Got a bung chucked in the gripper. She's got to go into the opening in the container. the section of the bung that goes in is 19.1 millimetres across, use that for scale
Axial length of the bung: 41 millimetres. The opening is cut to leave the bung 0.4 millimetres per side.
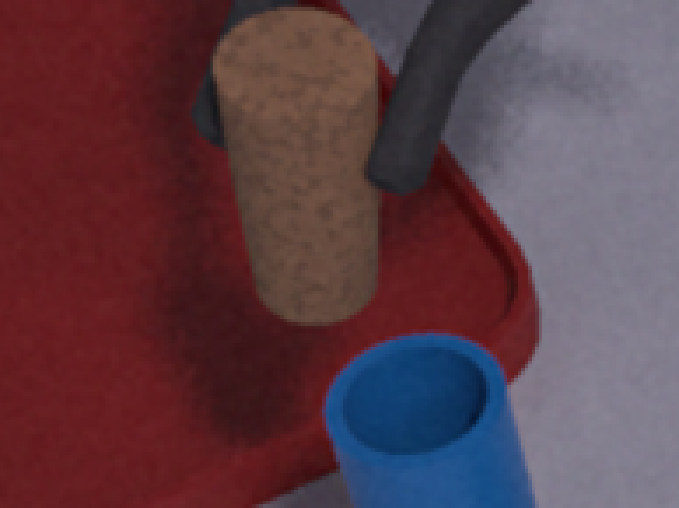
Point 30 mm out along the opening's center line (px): (368, 239)
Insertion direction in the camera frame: [0.06, 0.63, 0.78]
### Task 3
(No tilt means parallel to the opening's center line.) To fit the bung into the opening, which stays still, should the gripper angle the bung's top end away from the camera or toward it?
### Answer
Angle the top end 6 degrees away from the camera.
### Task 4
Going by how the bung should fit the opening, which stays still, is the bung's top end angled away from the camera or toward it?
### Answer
The top end is angled 6 degrees toward the camera.
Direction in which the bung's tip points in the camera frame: [-0.11, 0.58, 0.81]
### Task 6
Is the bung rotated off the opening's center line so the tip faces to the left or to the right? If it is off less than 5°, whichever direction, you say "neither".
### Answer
Left
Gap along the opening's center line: 3 mm
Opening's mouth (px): (415, 400)
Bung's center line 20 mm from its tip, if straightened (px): (282, 172)
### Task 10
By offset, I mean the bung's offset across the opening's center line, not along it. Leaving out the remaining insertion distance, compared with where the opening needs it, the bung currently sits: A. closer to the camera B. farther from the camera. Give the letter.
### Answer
B
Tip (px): (316, 279)
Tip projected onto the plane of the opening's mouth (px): (320, 292)
